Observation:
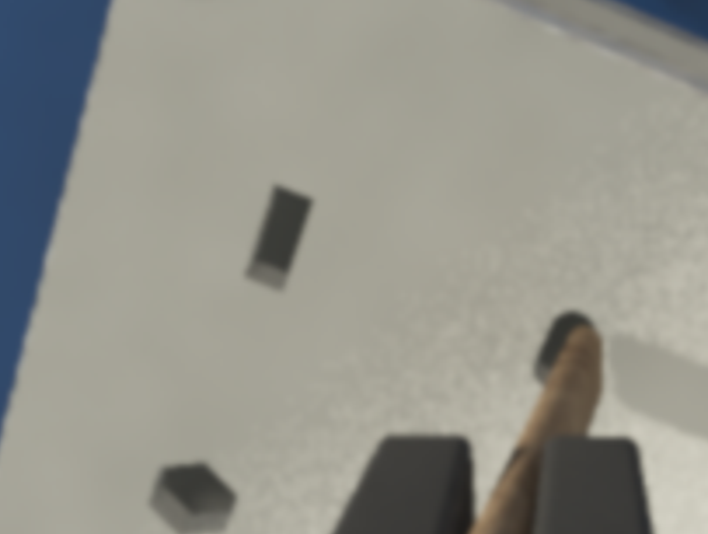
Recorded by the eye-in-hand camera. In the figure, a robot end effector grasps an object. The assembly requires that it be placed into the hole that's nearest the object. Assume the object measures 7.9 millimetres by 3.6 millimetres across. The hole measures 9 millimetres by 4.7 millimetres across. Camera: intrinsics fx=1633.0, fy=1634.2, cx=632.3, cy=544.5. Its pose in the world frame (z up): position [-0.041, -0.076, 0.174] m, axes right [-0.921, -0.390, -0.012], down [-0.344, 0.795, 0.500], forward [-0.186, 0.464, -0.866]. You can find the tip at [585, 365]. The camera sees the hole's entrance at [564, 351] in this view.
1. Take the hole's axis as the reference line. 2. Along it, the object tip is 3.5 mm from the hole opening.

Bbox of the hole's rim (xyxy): [533, 311, 595, 390]
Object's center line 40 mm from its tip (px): [528, 499]
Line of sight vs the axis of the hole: 23°
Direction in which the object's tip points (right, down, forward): [0.08, -0.35, 0.93]
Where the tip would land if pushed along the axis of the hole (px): [587, 351]

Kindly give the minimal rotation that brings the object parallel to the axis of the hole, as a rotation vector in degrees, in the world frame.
[-7, -7, 0]

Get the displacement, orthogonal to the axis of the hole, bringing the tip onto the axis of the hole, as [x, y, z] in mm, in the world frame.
[2.1, 0.9, 0.0]

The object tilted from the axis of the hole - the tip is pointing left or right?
Right

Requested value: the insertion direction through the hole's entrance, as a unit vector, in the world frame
[0.00, 0.00, -1.00]

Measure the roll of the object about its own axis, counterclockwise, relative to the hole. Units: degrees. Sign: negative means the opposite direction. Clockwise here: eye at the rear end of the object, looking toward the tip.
23

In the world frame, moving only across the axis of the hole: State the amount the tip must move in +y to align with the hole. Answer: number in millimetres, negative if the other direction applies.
1

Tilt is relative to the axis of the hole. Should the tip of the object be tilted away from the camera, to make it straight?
No

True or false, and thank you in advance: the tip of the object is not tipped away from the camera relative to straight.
False

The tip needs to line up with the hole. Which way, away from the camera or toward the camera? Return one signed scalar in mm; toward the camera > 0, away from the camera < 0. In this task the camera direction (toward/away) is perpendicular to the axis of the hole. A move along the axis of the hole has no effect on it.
0

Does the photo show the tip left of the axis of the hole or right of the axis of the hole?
Right

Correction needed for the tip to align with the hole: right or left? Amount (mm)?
Left, 2 mm

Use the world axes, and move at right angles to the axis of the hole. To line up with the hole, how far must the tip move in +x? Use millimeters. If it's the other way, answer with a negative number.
2
